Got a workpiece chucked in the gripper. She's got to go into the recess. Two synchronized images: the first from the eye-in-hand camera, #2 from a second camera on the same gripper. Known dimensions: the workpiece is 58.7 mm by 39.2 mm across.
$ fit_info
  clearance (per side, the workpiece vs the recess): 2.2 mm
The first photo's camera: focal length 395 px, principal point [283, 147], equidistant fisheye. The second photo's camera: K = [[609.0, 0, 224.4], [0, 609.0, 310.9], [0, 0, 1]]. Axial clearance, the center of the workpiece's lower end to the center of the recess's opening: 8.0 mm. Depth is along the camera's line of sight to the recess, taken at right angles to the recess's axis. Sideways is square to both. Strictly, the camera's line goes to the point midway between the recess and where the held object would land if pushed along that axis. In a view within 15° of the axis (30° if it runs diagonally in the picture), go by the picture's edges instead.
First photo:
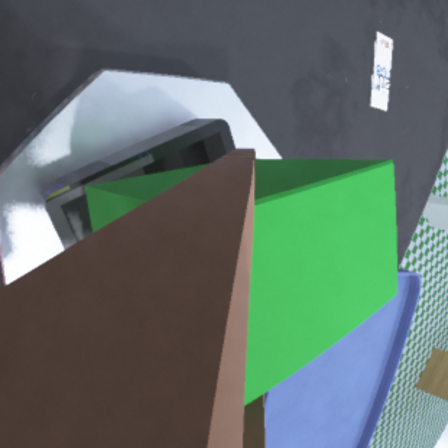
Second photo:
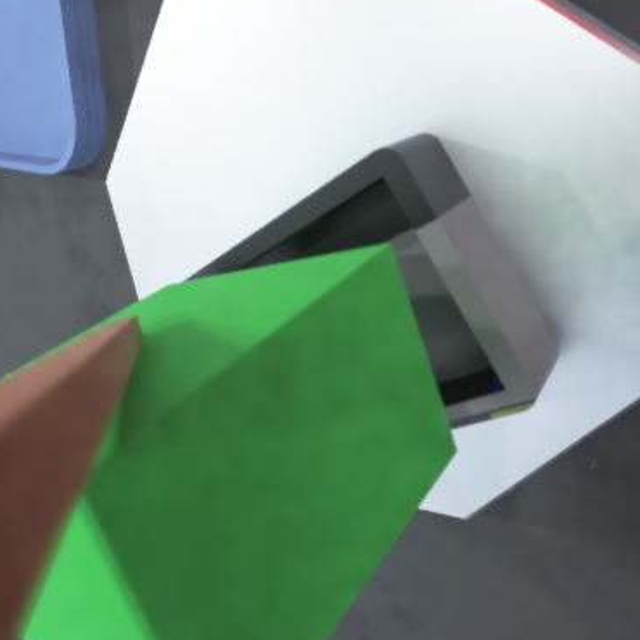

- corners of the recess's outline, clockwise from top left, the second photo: [179, 305], [383, 175], [506, 390], [267, 457]
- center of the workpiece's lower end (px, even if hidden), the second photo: [295, 354]
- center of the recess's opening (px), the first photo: [166, 222]
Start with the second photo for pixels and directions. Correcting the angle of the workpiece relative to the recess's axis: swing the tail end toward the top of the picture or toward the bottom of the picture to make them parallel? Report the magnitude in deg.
1° up
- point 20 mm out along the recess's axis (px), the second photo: [262, 381]
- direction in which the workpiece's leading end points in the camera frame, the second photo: [0.64, -0.42, 0.64]
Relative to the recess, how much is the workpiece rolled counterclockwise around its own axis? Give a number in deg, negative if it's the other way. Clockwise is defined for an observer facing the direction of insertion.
-15
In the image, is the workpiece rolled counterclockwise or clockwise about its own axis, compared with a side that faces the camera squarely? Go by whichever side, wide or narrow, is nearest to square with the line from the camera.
clockwise
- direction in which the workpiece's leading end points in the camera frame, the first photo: [-0.72, 0.01, 0.70]
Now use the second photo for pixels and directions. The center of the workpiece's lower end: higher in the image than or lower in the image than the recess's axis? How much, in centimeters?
0.0 cm
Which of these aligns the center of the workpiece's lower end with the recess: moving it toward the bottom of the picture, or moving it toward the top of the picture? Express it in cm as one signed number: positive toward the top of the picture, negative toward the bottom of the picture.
0.0
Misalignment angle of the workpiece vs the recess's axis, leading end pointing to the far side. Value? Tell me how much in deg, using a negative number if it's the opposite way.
-6
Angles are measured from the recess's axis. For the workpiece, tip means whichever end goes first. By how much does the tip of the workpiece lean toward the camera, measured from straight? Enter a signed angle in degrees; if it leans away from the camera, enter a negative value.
6°
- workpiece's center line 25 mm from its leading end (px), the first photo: [221, 241]
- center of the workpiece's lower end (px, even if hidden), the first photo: [176, 228]
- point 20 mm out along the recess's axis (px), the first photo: [193, 237]
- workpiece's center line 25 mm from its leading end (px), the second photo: [214, 421]
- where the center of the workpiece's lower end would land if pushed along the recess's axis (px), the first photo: [167, 223]
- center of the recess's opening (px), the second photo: [315, 340]
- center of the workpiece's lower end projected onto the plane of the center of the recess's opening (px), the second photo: [314, 339]
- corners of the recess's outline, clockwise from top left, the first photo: [60, 205], [220, 131], [251, 232], [116, 315]
